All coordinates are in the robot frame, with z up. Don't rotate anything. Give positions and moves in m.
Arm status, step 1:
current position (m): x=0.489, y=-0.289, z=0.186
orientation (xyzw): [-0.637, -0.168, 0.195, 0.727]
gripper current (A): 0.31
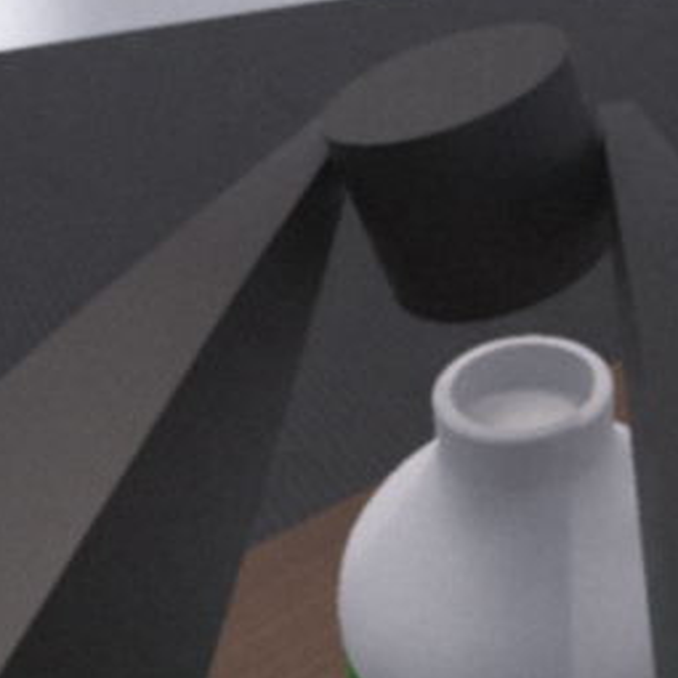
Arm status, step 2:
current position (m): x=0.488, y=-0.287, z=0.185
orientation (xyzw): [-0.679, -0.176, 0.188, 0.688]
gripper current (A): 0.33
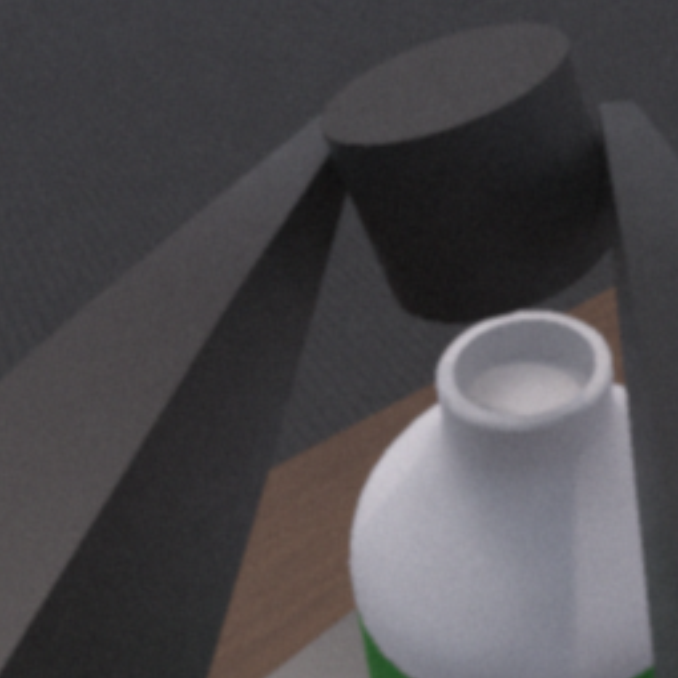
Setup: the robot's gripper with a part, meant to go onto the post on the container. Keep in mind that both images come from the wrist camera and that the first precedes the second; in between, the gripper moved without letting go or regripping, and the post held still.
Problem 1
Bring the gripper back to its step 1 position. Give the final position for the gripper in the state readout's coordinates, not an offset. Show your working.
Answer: Now at x=0.488, y=-0.287, z=0.185
Move by x=0.001, y=-0.002, z=0.001
x: 0.488 + 0.001 = 0.489
y: -0.287 - 0.002 = -0.289
z: 0.185 + 0.001 = 0.186
Answer: x=0.489, y=-0.289, z=0.186

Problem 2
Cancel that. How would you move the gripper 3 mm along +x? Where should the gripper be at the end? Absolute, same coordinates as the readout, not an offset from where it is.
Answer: x=0.491, y=-0.287, z=0.185

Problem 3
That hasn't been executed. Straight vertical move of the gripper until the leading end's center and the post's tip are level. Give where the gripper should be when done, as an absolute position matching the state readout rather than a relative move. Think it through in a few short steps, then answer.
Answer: Now at x=0.488, y=-0.287, z=0.185
Move by x=0.000, y=0.000, z=-0.034
x: 0.488 + 0.000 = 0.488
y: -0.287 + 0.000 = -0.287
z: 0.185 - 0.034 = 0.151
Answer: x=0.488, y=-0.287, z=0.151
